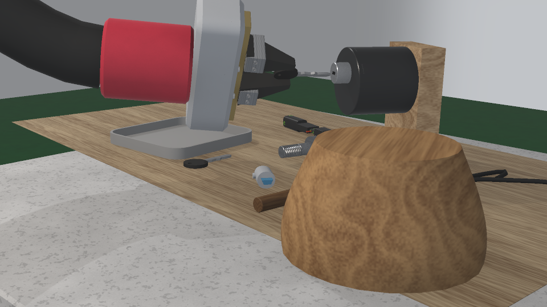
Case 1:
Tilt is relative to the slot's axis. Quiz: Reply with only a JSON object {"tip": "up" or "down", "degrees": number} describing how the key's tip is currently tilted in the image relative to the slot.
{"tip": "down", "degrees": 2}
